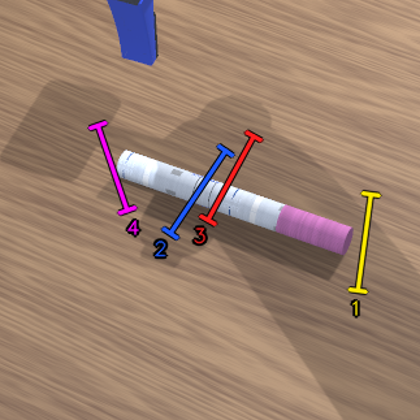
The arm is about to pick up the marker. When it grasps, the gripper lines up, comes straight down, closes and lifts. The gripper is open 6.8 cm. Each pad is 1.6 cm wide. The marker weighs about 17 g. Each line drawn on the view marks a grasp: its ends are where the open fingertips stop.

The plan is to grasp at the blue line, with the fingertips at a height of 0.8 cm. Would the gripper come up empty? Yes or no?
No
